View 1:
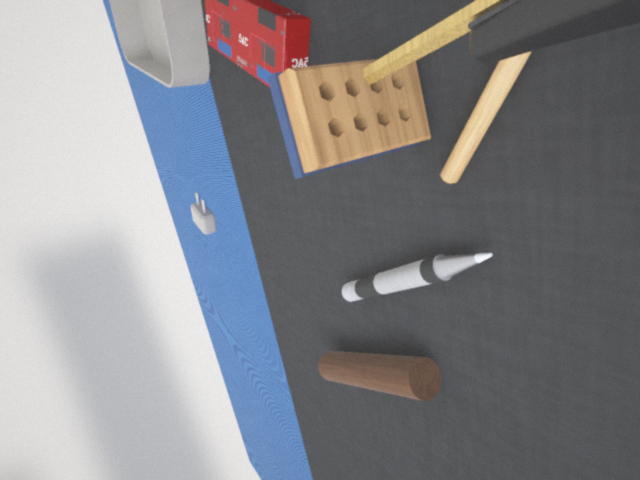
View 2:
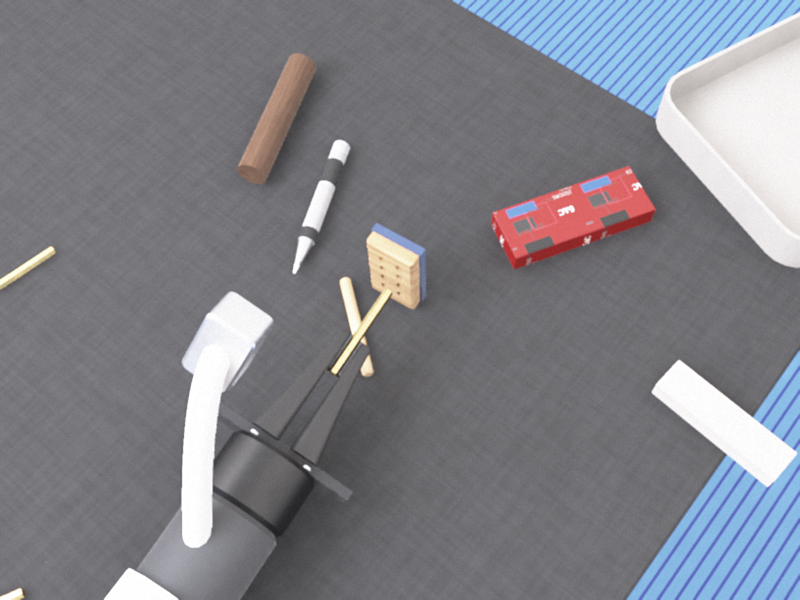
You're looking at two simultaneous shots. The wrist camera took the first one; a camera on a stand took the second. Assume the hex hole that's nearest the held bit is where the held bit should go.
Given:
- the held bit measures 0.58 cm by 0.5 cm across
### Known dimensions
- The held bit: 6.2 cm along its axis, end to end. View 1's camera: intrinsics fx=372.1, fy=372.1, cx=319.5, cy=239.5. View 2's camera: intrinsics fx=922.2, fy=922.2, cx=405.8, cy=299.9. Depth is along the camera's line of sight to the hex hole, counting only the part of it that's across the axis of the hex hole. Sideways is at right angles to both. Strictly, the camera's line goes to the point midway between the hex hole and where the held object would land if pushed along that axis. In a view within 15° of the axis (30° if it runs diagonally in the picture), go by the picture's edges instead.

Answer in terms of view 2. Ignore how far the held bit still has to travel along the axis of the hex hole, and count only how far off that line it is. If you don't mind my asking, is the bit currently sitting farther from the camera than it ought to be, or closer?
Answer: closer
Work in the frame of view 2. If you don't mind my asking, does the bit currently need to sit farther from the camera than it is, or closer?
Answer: farther
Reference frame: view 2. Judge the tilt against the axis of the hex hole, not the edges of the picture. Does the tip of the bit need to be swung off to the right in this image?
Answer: Yes.
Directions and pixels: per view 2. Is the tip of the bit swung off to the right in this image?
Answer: No.
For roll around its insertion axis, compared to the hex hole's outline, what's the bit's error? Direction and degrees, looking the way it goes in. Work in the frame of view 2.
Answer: Clockwise 18.5°
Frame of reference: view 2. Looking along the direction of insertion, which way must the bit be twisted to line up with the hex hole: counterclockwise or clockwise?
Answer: counterclockwise
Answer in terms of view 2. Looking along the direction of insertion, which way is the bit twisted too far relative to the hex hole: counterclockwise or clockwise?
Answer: clockwise
